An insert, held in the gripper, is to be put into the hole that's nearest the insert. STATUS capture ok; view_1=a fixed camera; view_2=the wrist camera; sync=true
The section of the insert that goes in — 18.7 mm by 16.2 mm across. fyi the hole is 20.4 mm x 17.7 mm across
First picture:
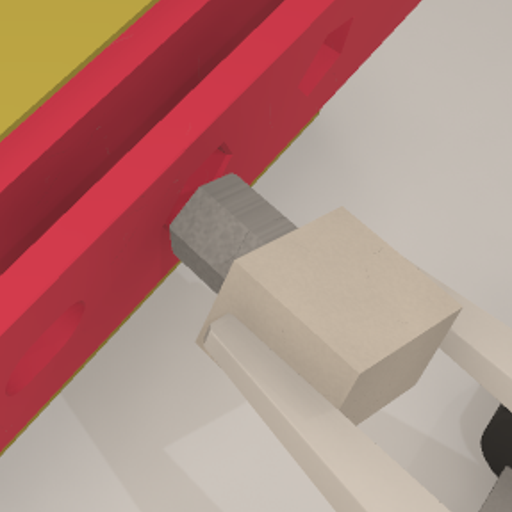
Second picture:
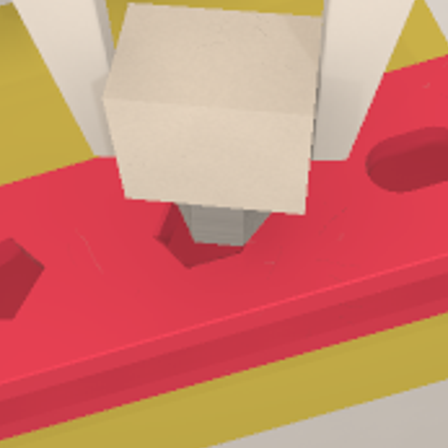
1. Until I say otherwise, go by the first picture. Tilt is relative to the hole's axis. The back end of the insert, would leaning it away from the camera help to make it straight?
Yes
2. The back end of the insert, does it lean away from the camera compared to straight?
No
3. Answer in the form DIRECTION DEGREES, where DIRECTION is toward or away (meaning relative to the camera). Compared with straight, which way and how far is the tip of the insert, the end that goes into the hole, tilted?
away 8
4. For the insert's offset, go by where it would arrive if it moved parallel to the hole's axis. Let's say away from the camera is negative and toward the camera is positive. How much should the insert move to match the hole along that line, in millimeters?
-3.5 mm
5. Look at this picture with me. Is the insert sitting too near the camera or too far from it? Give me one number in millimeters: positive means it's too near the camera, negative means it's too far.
+3.5 mm
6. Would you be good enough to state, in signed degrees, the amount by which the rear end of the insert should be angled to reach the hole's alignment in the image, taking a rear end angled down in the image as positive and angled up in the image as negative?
-6°
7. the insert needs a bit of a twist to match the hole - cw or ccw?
ccw
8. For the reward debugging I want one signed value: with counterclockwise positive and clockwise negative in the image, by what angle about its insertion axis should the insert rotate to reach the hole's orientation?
19°
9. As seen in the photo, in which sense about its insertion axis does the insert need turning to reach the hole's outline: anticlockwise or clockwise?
anticlockwise
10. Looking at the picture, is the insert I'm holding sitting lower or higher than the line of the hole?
lower
